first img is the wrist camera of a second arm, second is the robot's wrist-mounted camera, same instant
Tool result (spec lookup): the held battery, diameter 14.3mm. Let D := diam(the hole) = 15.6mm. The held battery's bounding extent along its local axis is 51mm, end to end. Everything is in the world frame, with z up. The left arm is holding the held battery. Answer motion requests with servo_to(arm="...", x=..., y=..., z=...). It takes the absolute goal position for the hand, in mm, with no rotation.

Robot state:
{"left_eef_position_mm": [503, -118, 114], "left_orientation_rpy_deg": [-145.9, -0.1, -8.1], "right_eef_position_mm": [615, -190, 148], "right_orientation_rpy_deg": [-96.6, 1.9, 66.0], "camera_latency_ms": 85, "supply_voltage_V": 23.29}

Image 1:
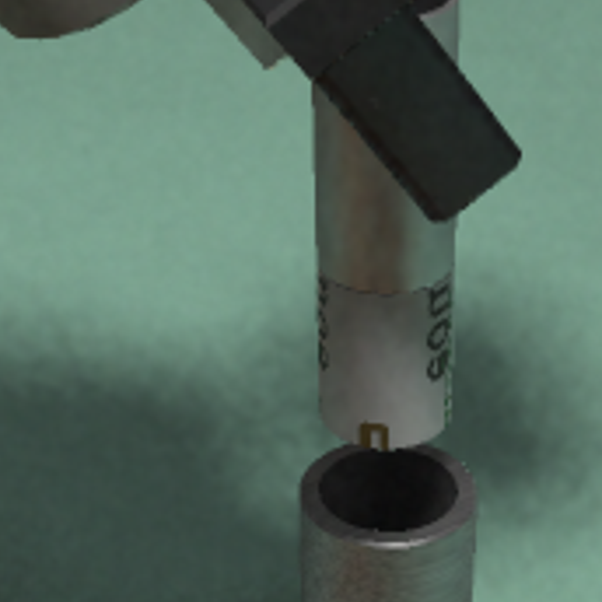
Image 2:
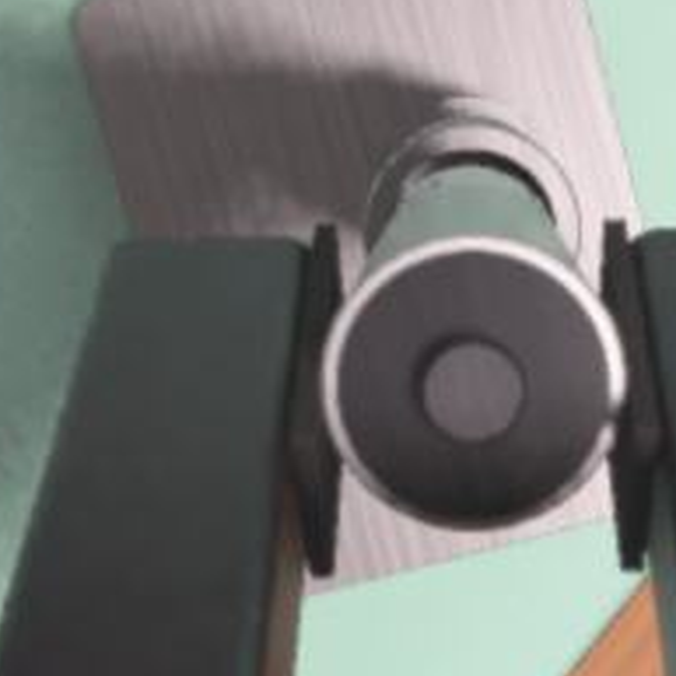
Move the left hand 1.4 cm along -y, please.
servo_to(arm="left", x=503, y=-132, z=114)

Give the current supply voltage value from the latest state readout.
23.29 V
